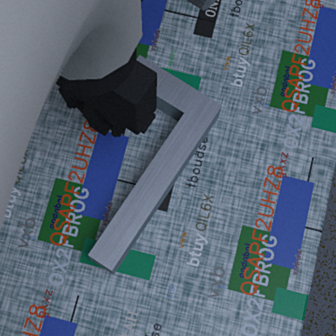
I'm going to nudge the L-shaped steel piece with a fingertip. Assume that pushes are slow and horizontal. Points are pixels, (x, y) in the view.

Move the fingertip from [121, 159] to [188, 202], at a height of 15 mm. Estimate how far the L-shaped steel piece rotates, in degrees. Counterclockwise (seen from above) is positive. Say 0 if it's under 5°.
22
